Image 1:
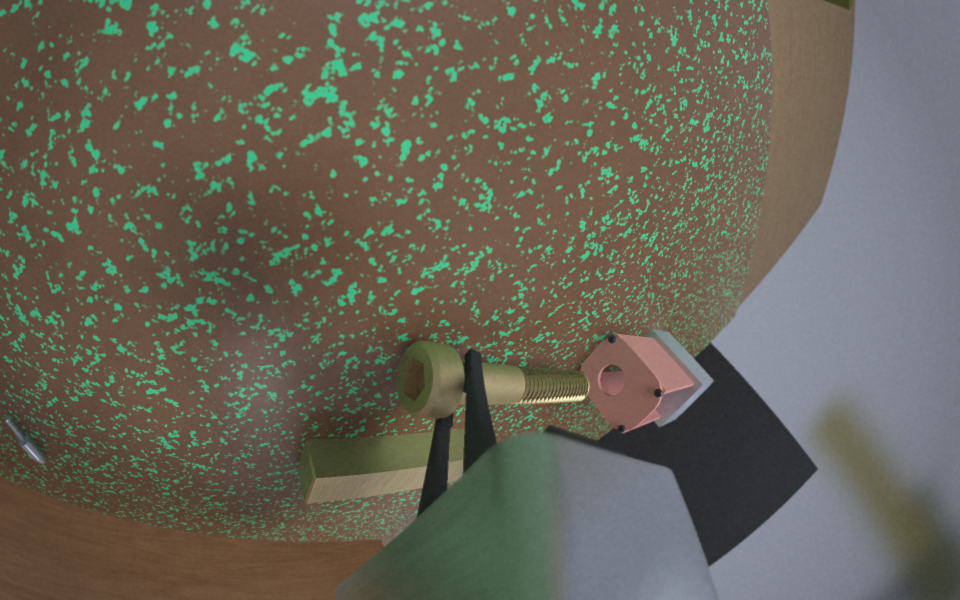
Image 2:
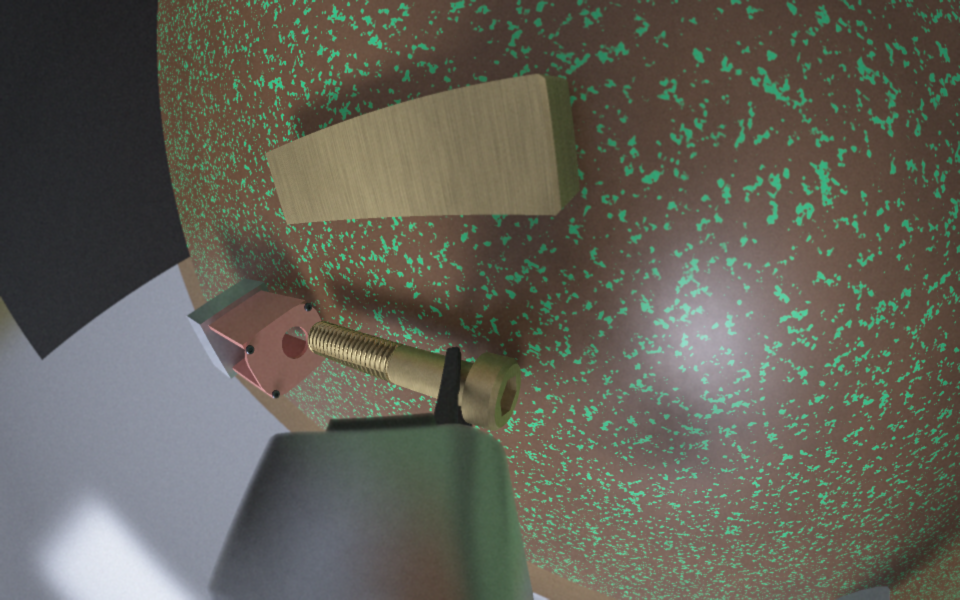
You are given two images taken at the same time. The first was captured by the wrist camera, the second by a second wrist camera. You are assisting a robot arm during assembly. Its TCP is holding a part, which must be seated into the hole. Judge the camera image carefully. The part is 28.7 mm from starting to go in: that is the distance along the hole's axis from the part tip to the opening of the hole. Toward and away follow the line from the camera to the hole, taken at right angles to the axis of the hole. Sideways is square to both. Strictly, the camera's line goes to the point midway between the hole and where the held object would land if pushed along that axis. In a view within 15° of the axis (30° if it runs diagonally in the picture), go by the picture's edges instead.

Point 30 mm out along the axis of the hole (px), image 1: (587, 382)
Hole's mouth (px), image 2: (295, 342)

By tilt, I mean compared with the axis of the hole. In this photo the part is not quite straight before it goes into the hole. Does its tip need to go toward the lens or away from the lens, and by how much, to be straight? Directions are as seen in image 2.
Away from the lens, 4°

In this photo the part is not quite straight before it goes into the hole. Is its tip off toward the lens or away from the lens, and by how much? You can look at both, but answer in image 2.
Toward the lens, 4°
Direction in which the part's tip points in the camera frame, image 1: [0.75, 0.19, 0.64]
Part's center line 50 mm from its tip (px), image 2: (383, 358)
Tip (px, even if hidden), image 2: (320, 337)
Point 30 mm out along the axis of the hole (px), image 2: (322, 352)
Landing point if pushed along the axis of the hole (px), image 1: (600, 384)
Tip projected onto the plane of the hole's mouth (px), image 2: (294, 328)

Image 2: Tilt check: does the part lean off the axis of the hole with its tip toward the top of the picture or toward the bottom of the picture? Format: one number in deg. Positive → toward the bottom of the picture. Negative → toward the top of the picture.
-1

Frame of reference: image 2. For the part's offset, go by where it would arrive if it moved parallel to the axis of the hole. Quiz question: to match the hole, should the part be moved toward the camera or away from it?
Away from it

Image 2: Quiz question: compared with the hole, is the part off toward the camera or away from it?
Toward it
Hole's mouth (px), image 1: (611, 379)
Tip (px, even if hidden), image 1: (576, 386)
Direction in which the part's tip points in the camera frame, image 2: [-0.88, -0.15, 0.44]
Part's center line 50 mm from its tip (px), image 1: (524, 385)
